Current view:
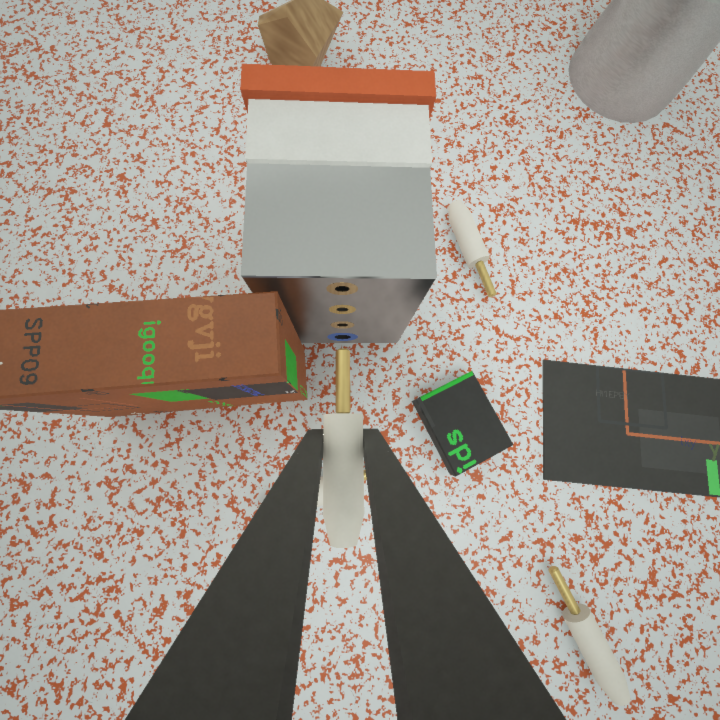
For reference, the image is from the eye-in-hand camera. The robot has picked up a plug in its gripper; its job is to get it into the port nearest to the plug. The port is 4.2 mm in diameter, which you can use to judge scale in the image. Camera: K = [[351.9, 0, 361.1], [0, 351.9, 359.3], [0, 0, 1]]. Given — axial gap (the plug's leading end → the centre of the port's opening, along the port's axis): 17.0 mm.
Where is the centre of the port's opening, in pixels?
(342, 288)
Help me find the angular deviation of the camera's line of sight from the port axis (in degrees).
67°
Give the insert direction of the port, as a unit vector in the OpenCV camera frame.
[-0.02, -0.98, 0.20]
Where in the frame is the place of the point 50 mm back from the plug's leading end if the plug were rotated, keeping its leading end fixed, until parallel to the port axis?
(343, 543)
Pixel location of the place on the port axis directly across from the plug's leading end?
(342, 347)
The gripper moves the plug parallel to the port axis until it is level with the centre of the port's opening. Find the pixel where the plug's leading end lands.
(342, 292)
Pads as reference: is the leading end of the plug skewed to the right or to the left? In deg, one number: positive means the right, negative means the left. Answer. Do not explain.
0
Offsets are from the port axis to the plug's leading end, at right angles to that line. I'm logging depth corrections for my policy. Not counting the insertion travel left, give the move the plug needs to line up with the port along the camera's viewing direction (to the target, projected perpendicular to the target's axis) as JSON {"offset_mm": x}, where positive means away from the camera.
{"offset_mm": -2.6}
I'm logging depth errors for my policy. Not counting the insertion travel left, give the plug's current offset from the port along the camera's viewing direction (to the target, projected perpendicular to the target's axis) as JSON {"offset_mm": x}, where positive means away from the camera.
{"offset_mm": 2.6}
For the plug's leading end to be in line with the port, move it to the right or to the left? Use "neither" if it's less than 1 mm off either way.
neither
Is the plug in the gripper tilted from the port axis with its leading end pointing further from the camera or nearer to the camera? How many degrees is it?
0°
